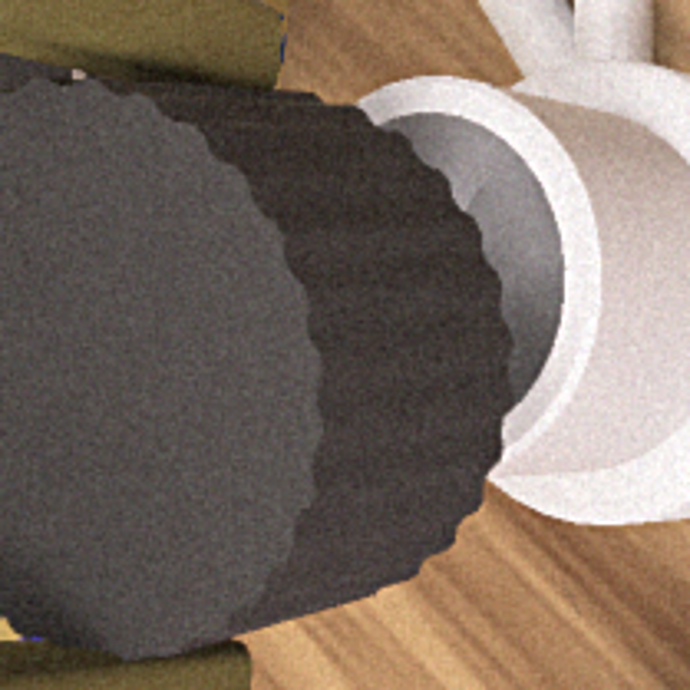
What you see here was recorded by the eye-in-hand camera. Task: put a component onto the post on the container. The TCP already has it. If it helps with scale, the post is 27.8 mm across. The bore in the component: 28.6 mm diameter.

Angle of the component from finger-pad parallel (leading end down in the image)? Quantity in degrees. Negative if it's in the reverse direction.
-7
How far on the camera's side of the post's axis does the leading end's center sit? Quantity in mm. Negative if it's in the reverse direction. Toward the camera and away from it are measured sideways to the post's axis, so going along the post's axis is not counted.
-4.3
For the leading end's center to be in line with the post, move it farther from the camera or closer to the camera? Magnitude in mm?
closer, 4.3 mm
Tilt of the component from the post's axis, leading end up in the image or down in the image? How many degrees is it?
up, 5 degrees
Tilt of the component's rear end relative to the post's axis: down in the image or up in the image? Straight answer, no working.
down
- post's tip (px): [426, 279]
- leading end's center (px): [293, 352]
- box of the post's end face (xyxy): [275, 83, 589, 471]
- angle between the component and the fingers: 9 degrees
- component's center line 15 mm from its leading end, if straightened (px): [126, 346]
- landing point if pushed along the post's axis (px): [374, 355]
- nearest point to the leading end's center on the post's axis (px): [346, 272]
